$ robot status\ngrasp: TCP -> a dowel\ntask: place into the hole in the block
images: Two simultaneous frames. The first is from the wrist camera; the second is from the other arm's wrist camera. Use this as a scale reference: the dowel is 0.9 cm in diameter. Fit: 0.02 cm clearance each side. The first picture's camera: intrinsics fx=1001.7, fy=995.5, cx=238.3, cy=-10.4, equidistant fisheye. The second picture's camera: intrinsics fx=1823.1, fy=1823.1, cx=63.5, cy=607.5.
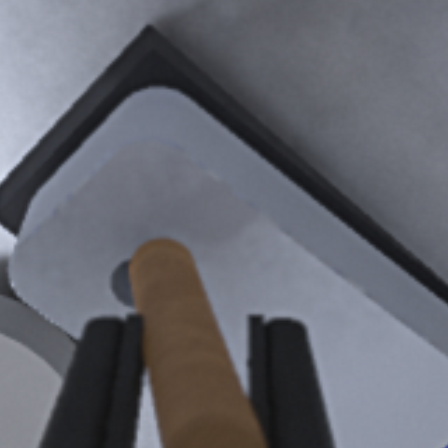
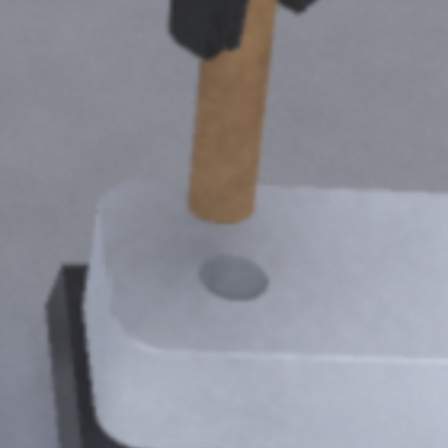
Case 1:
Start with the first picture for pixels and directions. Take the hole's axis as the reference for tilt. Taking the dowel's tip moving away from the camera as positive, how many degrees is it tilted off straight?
14.7°
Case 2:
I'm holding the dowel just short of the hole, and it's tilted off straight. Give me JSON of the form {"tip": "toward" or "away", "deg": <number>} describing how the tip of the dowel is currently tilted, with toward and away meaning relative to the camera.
{"tip": "away", "deg": 14.7}
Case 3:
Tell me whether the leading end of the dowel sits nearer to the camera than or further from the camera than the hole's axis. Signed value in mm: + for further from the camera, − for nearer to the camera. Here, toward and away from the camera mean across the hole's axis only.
-6.9
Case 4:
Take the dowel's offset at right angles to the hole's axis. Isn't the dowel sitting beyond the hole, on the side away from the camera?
No
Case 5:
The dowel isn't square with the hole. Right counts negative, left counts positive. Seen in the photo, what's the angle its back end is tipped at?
-7.1°
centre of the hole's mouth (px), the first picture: (142, 284)
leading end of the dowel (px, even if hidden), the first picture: (161, 267)
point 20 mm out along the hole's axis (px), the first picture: (129, 369)
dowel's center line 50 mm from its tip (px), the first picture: (211, 444)
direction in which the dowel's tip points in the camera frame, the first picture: [-0.16, -0.06, 0.99]
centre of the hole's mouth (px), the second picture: (233, 277)
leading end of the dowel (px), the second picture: (219, 212)
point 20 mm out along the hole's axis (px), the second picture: (261, 153)
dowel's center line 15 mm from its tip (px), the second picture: (230, 102)
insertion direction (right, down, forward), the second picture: [-0.11, 0.64, 0.76]
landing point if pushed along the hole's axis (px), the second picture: (213, 243)
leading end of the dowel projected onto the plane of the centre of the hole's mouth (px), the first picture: (164, 247)
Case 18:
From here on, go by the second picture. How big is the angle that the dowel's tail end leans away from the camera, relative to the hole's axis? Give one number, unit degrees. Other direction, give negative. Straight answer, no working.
15.2
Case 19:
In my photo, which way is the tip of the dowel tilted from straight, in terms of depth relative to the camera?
Toward the camera
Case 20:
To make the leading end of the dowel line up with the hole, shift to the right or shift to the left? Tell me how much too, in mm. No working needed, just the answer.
right, 3.7 mm
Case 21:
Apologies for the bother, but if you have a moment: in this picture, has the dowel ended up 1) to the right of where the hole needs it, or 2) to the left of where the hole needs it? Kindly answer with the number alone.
2
